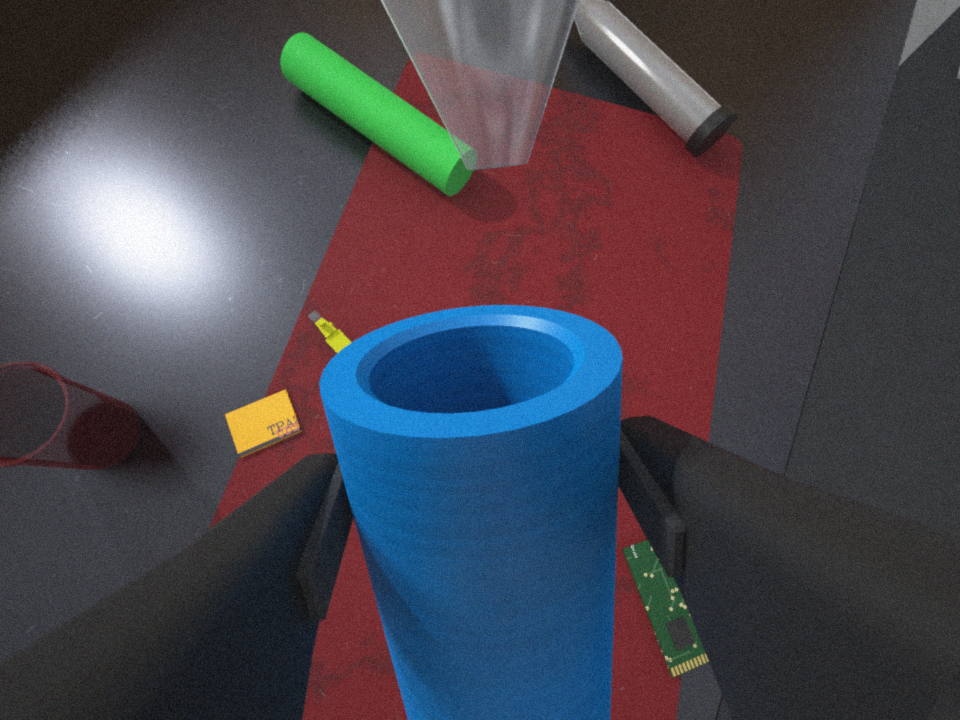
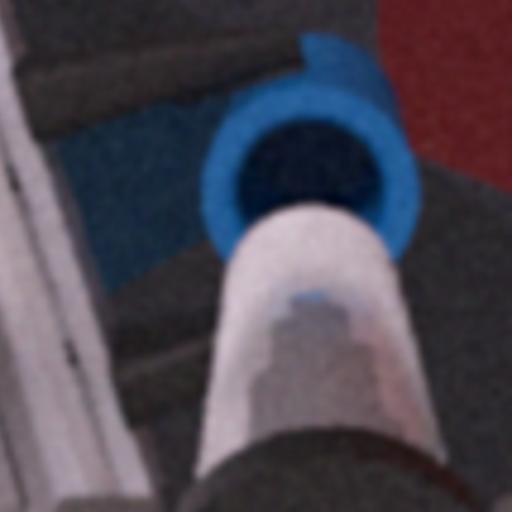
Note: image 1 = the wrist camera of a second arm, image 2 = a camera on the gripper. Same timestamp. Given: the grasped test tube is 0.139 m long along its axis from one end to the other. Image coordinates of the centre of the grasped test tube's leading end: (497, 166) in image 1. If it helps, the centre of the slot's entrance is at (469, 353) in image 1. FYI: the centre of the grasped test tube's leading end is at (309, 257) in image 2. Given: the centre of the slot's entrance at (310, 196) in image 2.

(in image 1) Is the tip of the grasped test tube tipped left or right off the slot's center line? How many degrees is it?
0°
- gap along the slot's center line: 22.9 mm

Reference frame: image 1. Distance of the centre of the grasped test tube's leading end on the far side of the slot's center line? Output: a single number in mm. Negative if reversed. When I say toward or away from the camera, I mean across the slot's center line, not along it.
-1.1

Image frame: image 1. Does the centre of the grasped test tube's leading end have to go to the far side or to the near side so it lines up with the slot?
far side
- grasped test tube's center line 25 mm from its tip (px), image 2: (311, 295)
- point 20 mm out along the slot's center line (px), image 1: (452, 197)
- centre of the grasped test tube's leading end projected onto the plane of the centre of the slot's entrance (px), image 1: (511, 353)

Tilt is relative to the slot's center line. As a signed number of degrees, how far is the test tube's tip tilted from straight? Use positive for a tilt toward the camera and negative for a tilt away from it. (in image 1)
+2°

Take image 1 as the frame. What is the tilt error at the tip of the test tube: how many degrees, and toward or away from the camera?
2° toward the camera
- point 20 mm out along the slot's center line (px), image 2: (309, 220)
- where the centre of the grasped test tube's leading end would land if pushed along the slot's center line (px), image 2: (311, 226)
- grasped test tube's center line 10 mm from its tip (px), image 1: (489, 62)

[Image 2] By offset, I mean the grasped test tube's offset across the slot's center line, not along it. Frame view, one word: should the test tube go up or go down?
up
